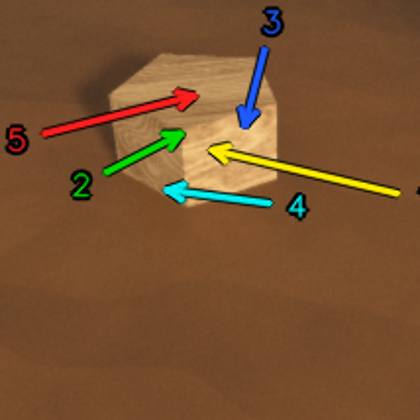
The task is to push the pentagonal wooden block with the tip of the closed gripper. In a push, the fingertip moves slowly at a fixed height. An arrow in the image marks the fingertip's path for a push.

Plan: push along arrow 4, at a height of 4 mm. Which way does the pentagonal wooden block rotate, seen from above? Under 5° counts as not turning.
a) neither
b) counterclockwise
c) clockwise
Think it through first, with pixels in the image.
The push goes from (269, 203) to (167, 190).
In the image, it goes mostly left.
The center of mass is at (199, 124). Projected to the push's height, it's at (201, 150).
The push's line passes below the center of mass.
Pushing left, below the center of mass, turns it clockwise.
Answer: c
